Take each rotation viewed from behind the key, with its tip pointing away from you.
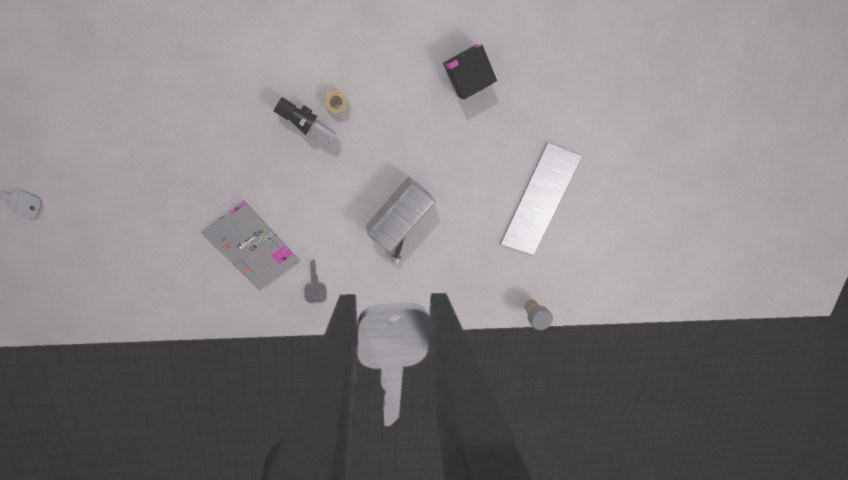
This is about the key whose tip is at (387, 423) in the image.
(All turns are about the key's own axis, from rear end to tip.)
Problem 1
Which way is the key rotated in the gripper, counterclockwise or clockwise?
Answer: Counterclockwise
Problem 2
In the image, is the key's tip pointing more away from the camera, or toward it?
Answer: Away
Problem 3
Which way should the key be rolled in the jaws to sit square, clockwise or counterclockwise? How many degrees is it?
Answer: Clockwise, 7°
